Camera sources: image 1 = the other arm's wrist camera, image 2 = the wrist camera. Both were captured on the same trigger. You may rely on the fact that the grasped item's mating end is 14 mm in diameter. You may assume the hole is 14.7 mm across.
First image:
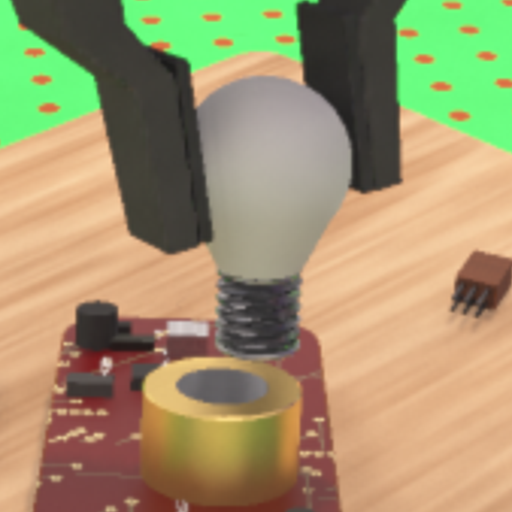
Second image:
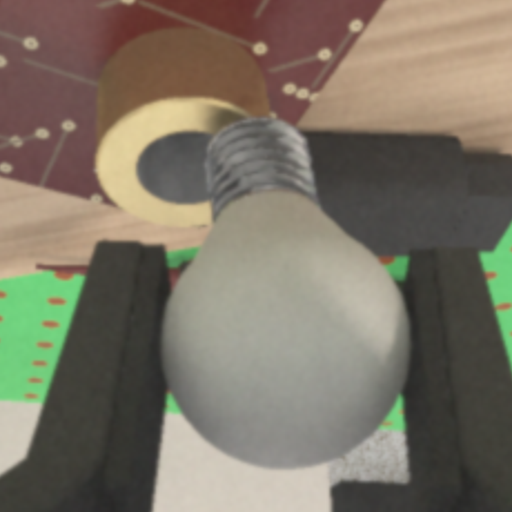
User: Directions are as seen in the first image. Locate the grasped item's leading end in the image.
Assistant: (256, 347)

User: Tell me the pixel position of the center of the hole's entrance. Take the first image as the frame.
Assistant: (222, 386)

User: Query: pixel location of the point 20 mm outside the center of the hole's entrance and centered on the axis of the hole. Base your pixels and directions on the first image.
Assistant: (226, 267)

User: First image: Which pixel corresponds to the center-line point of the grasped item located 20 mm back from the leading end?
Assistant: (261, 229)

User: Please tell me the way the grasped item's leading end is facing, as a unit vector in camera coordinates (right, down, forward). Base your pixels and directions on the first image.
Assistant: [-0.01, 0.93, 0.36]

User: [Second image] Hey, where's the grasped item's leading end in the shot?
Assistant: (256, 153)

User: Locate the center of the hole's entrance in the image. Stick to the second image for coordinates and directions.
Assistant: (188, 169)

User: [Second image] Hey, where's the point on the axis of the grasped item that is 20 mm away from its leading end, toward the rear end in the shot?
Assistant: (274, 268)

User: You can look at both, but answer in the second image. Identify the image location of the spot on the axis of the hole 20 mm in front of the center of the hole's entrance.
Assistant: (198, 283)

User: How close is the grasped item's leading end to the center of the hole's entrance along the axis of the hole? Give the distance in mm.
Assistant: 3 mm

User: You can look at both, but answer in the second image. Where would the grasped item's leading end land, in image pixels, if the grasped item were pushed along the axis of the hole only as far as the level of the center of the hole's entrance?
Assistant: (253, 136)

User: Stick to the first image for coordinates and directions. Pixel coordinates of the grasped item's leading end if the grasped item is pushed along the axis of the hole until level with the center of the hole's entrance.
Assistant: (256, 365)

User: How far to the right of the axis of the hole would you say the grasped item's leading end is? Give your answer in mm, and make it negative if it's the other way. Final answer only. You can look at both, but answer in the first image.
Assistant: 5

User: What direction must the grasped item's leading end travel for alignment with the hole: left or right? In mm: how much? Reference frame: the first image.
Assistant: 5 mm left

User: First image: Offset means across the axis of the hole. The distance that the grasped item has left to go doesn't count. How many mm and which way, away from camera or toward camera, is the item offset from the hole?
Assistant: 9 mm away from the camera.

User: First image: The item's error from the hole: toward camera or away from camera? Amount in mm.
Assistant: Away from camera, 9 mm.

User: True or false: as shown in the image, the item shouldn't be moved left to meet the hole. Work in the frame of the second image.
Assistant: False

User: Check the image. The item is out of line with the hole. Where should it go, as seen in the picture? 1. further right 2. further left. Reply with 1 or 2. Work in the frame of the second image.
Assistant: 2
